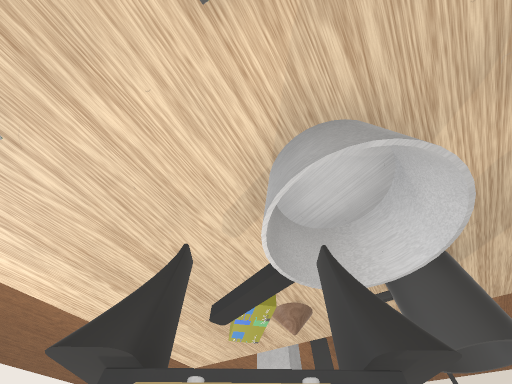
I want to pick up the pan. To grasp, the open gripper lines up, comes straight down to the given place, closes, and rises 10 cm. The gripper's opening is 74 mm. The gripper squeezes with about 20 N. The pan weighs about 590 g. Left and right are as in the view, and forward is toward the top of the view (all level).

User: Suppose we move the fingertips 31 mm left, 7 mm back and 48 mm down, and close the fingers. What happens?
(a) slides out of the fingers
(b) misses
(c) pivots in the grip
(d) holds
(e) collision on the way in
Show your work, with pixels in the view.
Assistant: Open fingertips: (170, 210) and (263, 211)
Their height above the table: 44 mm
Way in: a finger hits the pan at (264, 241).
Answer: e

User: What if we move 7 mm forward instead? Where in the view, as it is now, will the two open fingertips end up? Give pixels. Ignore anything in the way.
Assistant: (188, 244) and (320, 246)

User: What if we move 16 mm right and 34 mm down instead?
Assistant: (226, 215) and (329, 216)

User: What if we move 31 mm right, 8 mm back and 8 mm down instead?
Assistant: (246, 251) and (362, 252)

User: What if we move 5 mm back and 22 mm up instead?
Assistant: (181, 295) and (327, 297)
